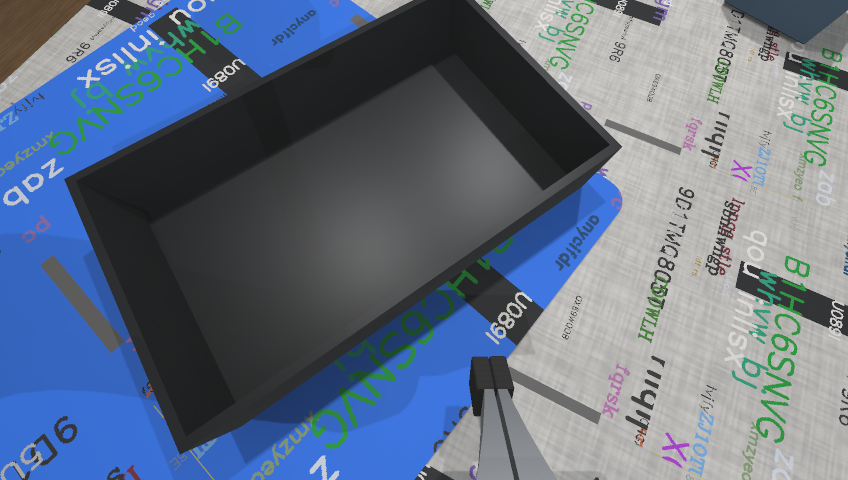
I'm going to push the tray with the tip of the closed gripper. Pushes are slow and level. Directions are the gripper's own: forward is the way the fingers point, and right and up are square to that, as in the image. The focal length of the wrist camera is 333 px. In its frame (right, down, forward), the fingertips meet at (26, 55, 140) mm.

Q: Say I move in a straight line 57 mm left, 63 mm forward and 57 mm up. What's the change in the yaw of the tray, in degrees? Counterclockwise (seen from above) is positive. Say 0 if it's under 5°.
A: 0
